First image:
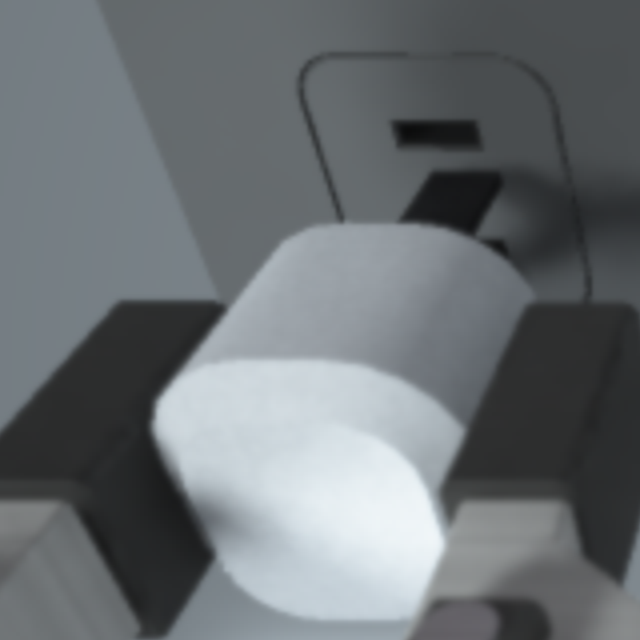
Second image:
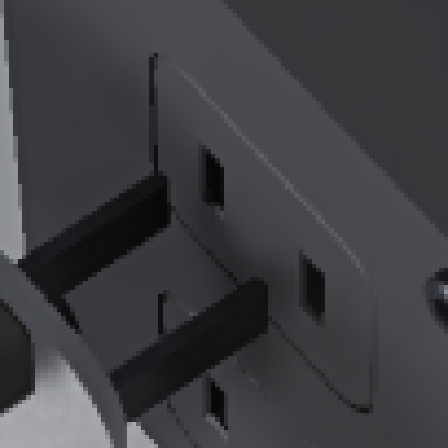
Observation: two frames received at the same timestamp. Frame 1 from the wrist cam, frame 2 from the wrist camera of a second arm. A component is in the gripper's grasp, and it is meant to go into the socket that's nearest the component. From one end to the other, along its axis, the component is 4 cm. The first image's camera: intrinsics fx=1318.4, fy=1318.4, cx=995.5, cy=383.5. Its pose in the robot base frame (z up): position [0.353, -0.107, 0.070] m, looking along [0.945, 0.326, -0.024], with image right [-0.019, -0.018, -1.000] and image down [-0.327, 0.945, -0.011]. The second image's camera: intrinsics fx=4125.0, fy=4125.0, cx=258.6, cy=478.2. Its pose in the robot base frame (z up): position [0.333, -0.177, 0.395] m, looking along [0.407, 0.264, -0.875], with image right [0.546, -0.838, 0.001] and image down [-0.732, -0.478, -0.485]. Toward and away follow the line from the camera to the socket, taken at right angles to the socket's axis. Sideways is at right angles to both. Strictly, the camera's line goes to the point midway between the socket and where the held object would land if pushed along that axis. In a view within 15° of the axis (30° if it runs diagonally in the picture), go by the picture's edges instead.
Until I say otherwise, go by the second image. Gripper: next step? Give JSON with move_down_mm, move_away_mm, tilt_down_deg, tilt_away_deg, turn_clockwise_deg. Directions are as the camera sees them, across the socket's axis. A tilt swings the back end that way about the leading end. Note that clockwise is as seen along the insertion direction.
{"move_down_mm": 1.2, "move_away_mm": -4.0, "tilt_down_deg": 0, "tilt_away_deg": 0, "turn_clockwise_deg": 1}
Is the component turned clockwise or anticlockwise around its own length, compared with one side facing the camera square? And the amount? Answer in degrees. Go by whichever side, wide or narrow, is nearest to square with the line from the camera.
27° anticlockwise
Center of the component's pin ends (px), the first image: [484, 234]
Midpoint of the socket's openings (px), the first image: [452, 195]
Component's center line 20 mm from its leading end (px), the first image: [414, 360]
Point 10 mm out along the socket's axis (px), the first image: [418, 251]
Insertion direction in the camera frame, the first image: [-0.01, -0.62, 0.79]
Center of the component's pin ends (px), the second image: [215, 248]
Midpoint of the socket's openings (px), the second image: [261, 235]
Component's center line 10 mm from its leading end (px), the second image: [115, 314]
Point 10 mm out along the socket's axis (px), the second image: [160, 301]
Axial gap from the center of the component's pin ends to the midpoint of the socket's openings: 2.4 mm
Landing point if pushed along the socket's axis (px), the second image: [239, 232]
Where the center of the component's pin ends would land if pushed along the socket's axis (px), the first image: [491, 221]
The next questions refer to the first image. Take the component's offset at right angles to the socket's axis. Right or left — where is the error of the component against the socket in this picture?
Right
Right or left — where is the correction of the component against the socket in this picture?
Left
